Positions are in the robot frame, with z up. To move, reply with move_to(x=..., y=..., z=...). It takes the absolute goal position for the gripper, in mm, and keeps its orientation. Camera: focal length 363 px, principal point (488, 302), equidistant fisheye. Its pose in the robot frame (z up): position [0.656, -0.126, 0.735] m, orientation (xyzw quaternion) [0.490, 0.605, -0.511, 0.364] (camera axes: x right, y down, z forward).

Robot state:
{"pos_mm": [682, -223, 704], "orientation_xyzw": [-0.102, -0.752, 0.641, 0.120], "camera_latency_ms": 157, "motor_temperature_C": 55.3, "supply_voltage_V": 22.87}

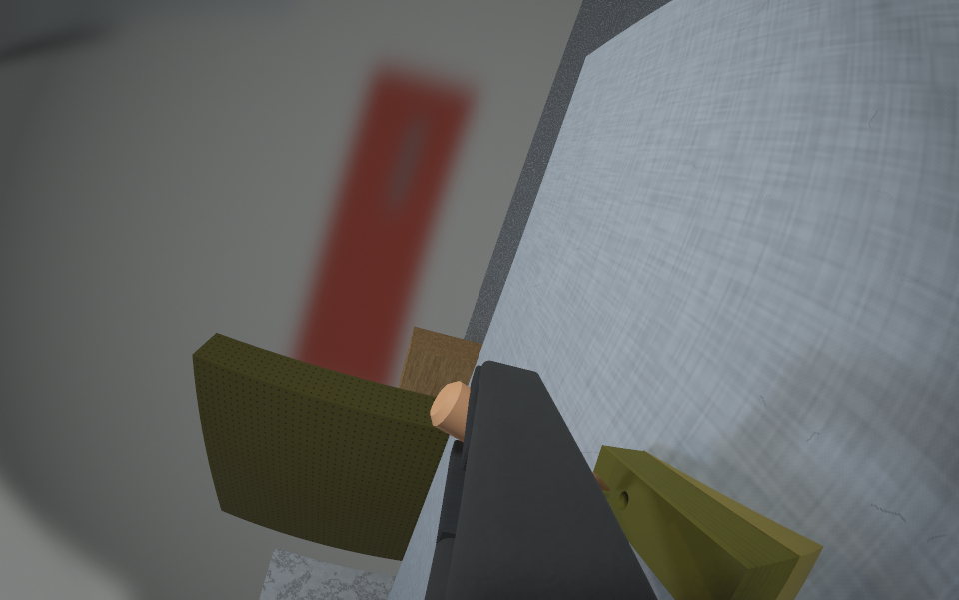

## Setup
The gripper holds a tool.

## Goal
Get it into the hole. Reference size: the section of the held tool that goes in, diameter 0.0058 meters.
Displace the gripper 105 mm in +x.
move_to(x=787, y=-223, z=704)

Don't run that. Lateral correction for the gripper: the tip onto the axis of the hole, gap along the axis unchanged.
move_to(x=682, y=-216, z=705)
